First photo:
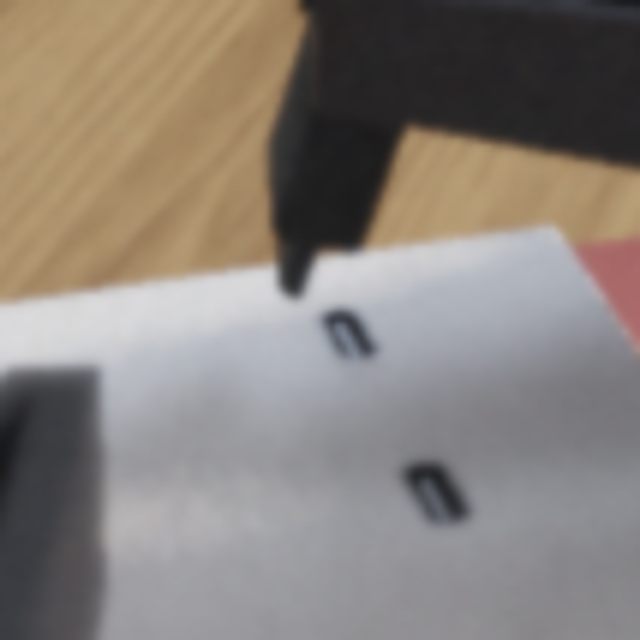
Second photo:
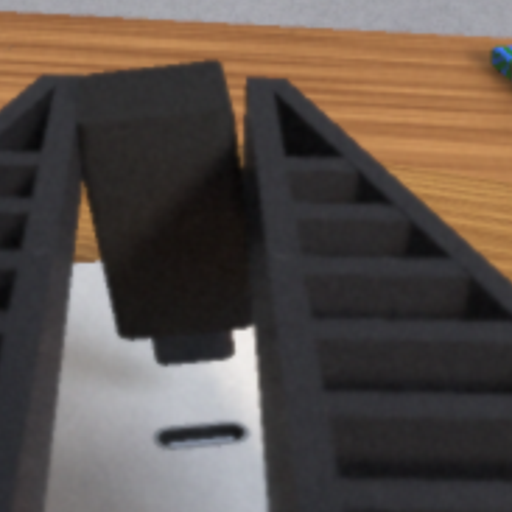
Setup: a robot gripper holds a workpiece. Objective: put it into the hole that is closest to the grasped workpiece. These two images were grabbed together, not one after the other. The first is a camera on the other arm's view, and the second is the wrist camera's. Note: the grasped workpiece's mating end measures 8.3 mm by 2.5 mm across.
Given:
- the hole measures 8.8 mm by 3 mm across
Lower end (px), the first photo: (288, 272)
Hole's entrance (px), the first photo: (348, 334)
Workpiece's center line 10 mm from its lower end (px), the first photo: (322, 173)
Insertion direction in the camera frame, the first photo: [0.01, 0.84, 0.55]
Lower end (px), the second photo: (195, 355)
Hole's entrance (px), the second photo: (201, 435)
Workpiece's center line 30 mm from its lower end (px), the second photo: (156, 128)
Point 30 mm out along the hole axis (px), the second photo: (206, 160)
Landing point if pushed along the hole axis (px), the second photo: (194, 408)
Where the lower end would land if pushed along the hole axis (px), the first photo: (291, 341)
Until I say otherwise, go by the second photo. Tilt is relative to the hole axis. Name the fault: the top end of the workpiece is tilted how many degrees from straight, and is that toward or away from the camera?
17.5 degrees toward the camera
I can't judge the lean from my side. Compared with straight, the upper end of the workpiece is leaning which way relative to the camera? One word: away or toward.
toward
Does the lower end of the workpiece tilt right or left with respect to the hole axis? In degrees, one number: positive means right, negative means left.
+7.1
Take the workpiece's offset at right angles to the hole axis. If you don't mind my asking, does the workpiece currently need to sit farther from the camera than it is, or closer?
closer
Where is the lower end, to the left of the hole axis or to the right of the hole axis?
Left
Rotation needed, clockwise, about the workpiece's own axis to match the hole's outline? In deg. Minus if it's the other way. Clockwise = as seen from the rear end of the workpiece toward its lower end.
-10.6
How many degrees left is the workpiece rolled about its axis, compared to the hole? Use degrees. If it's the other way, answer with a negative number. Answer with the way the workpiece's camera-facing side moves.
+10.6
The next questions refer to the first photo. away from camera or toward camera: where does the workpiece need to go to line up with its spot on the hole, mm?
away from camera, 0.9 mm
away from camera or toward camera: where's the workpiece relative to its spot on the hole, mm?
toward camera, 0.9 mm
